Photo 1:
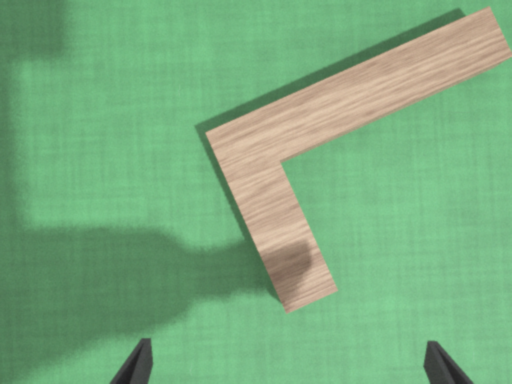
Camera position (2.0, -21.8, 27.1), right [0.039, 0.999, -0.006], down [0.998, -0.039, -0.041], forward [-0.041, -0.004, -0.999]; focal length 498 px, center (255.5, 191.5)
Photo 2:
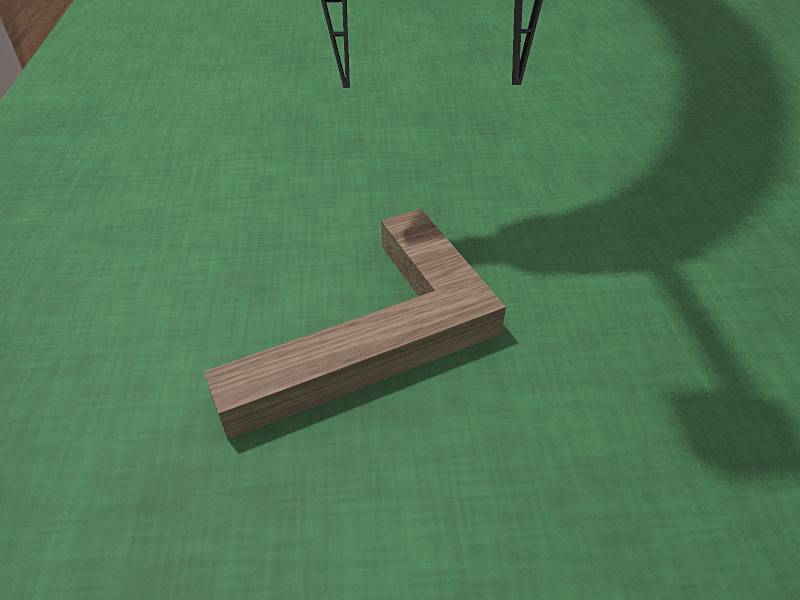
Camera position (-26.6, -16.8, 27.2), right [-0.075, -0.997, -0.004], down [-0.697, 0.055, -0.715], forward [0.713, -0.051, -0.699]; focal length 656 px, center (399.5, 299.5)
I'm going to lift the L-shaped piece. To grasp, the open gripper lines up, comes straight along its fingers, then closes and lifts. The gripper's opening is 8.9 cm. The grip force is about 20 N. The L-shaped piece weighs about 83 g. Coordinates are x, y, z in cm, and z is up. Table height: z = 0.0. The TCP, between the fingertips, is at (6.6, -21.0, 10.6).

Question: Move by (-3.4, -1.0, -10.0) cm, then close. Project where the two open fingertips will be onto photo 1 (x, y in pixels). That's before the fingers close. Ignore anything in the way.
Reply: (170, 234) and (339, 235)

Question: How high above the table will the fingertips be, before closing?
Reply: 0.6 cm

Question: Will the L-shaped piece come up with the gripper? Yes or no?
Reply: Yes

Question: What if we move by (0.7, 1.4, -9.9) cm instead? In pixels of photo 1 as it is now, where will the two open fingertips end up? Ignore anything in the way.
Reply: (218, 311) and (389, 312)

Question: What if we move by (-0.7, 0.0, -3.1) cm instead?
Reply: (168, 311) and (398, 313)

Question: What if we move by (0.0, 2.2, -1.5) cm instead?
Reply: (222, 337) and (473, 339)

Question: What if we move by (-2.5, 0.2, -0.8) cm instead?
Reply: (160, 271) and (418, 273)

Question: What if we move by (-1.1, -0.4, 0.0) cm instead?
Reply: (138, 317) and (410, 319)

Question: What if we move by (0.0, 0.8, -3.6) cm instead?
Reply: (191, 325) and (415, 327)

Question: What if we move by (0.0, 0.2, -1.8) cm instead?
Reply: (168, 336) and (414, 339)
